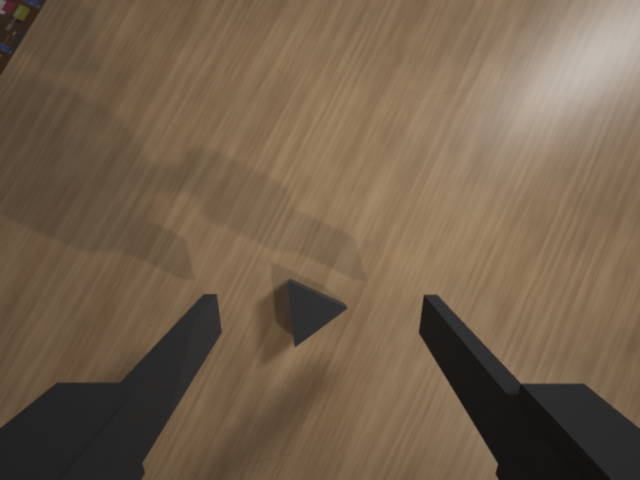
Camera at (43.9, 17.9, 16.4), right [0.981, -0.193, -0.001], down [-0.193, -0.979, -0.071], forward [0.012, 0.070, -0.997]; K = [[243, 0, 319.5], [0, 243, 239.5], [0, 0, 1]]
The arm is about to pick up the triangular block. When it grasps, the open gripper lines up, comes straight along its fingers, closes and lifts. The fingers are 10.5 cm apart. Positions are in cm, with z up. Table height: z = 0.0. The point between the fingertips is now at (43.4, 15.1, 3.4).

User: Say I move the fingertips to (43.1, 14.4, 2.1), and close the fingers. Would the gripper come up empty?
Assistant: Yes

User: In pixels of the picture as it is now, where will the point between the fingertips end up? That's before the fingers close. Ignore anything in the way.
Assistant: (317, 319)

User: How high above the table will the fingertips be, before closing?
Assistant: 2.1 cm

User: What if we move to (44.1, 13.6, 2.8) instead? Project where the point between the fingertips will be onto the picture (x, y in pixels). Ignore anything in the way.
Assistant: (337, 333)

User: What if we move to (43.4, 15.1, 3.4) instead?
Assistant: (320, 312)

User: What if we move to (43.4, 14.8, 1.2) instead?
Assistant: (321, 308)

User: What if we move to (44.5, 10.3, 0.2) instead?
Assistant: (351, 372)

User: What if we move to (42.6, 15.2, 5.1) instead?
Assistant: (303, 320)
